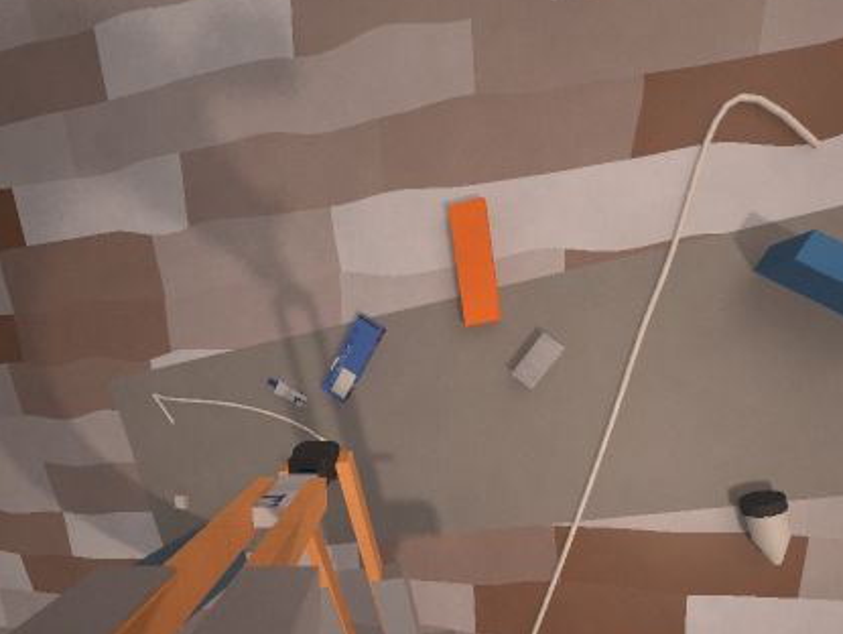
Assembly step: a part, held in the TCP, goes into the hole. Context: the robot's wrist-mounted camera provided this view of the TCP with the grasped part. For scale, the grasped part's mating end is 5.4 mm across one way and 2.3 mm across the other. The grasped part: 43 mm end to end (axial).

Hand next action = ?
It's lined up and straight, so slide it straight in.
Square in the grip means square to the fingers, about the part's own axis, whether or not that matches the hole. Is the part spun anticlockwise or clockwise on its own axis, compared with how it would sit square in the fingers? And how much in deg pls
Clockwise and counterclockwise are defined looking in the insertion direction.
Hard to tell from this view: somewhere between 25 deg clockwise and 9 deg anticlockwise. I'd look again from closer, or from another side.
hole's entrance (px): [307, 473]
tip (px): [306, 474]
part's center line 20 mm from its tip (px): [293, 491]
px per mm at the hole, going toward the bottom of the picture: 2.5
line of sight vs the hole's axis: 21 deg
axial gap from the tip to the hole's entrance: 1.3 mm
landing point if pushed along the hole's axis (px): [307, 473]
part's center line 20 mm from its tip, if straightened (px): [293, 491]
